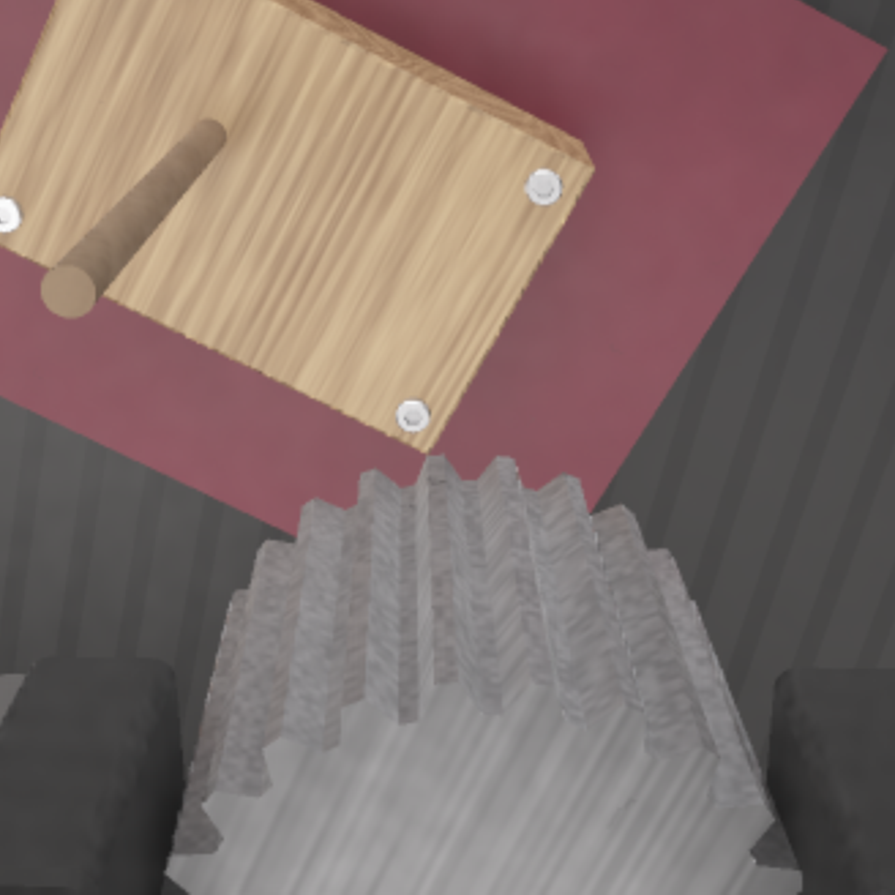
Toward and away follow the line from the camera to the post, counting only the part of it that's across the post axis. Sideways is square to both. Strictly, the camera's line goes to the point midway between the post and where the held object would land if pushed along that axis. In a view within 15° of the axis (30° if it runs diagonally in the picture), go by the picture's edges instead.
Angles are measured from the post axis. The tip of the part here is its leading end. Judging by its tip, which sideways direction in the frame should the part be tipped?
Right
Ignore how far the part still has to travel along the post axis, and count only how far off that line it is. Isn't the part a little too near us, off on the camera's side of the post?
No
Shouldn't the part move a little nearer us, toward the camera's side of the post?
Yes
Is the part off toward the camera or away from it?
away
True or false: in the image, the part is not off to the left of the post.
True
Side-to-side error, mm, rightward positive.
39 mm
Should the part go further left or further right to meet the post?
left
